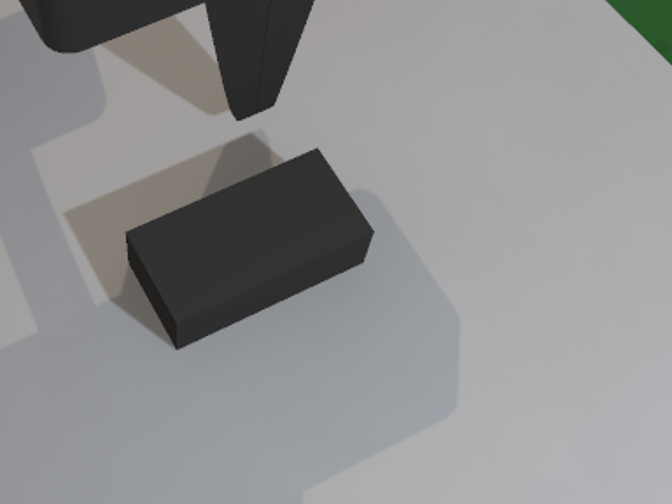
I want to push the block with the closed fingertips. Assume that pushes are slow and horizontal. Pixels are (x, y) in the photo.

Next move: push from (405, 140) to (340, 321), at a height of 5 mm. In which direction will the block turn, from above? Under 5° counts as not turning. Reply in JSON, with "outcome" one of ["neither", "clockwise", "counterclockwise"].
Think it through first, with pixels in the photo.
In the photo, it goes mostly down.
The center of mass is at (248, 247). Projected to the push's height, it's at (247, 253).
The push's line passes right of the center of mass.
Pushing down, right of the center of mass, turns it clockwise.
Answer: {"outcome": "clockwise"}
